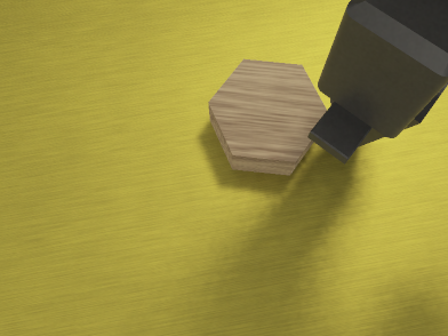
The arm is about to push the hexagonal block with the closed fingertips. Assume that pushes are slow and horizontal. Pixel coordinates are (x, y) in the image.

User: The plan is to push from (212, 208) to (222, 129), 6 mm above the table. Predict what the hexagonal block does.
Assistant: It slides, and turns clockwise by about 25° (seen from above).
